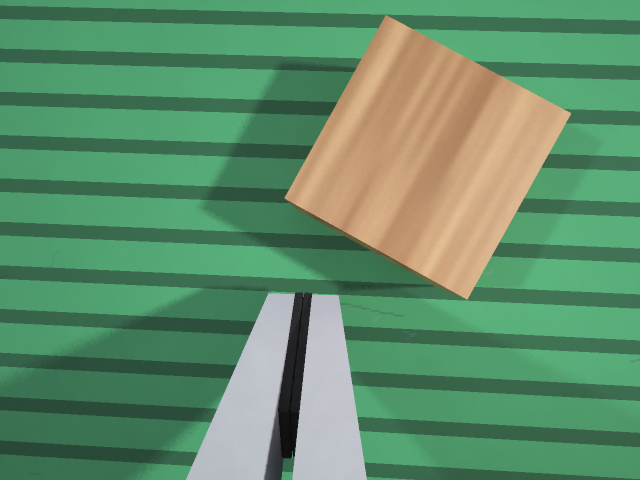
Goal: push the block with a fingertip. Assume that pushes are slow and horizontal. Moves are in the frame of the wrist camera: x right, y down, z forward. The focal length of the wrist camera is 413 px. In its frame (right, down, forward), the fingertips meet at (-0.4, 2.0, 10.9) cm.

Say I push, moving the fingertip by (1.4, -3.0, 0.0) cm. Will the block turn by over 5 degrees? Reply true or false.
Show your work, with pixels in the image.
The push goes from (304, 314) to (358, 199).
In the image, it goes mostly up.
The center of mass is at (413, 168).
The push's line passes left of the center of mass.
Pushing up, left of the center of mass, turns it clockwise.
Answer: true
